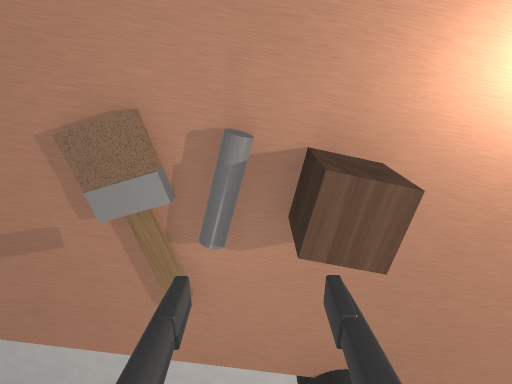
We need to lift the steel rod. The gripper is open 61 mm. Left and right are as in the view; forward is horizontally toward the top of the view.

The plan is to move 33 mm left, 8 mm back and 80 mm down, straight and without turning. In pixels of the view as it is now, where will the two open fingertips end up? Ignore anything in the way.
(168, 225) and (252, 224)

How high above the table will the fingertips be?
27 mm

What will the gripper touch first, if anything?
Nothing

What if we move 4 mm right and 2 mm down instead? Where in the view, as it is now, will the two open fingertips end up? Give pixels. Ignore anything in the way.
(199, 287) and (331, 287)

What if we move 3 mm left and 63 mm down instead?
(205, 225) and (297, 224)

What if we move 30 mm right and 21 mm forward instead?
(257, 251) and (399, 250)

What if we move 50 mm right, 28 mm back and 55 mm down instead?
(286, 268) and (377, 268)

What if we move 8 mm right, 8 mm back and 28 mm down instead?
(216, 268) and (326, 267)

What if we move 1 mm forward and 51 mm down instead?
(207, 232) and (306, 231)

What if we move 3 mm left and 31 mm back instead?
(189, 341) and (312, 340)

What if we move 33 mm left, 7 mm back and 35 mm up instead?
(76, 373) and (250, 372)
